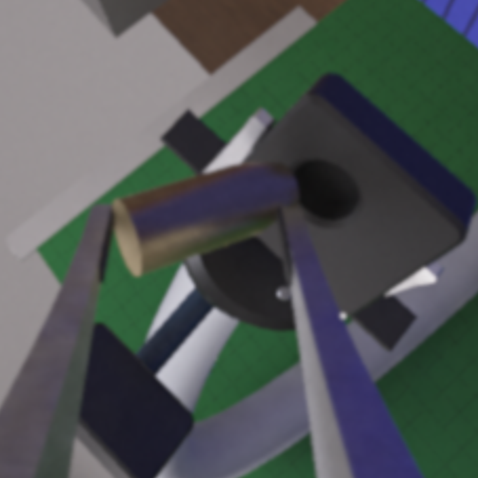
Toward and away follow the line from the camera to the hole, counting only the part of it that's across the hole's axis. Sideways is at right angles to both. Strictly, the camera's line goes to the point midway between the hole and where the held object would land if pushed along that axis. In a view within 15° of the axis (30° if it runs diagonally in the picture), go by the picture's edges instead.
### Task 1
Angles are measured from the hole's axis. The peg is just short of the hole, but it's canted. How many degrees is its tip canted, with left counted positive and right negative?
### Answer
-31°
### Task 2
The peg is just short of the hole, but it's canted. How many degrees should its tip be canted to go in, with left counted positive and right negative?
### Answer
+31°
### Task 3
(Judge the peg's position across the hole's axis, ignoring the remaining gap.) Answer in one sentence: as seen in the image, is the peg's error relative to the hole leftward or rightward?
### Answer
Its error is leftward.
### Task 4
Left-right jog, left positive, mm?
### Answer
-8.4 mm
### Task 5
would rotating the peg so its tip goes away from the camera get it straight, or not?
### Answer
yes
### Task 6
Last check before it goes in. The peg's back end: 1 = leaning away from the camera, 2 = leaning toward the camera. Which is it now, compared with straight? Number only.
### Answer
1
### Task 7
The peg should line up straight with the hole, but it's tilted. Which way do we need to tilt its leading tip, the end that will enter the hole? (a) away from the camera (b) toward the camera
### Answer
a
